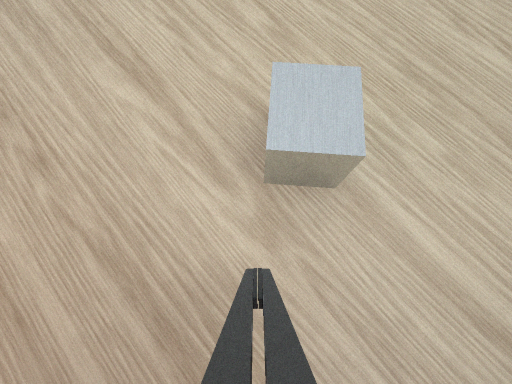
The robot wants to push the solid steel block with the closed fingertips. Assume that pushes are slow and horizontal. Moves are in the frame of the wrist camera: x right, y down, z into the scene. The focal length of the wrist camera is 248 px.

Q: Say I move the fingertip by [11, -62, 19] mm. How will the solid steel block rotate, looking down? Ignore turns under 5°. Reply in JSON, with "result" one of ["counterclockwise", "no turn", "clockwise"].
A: {"result": "clockwise"}
